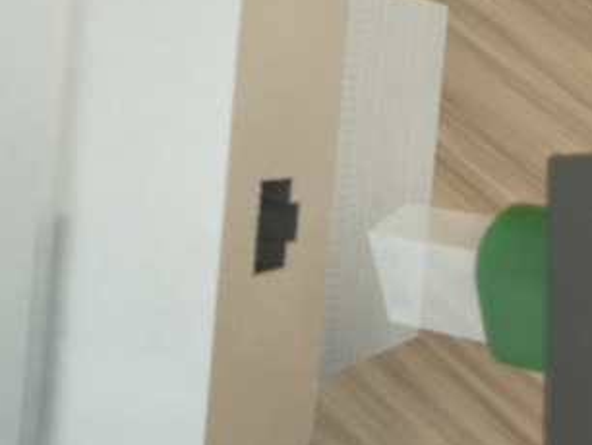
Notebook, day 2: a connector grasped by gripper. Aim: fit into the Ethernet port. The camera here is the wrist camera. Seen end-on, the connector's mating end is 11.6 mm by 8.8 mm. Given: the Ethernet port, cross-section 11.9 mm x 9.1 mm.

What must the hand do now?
Tilt the connector's rear end 11 degrees away from the camera, pivoting on its leading end. Twist it 26 degrees clockwise, as seen from its rear end. Move the connector 2.2 mm up in the image and 9.3 mm away from the camera. Then guide it straight in.
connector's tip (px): (395, 261)
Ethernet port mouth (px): (272, 225)
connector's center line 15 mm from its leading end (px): (508, 282)
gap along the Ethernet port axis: 22.3 mm
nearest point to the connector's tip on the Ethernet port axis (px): (432, 248)
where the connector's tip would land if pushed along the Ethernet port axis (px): (224, 236)
